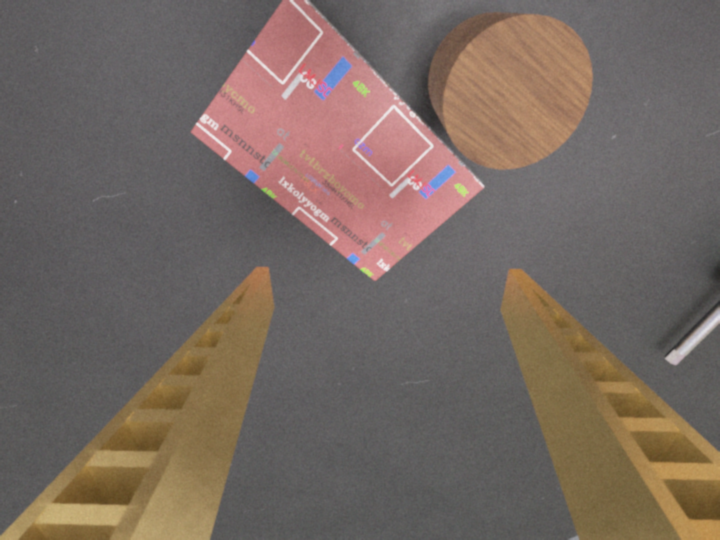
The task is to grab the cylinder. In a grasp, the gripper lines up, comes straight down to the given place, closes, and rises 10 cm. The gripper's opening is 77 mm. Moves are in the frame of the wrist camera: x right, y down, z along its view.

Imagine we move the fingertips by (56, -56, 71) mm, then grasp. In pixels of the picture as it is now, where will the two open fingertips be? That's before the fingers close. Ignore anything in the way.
(412, 169) and (567, 169)

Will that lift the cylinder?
No.
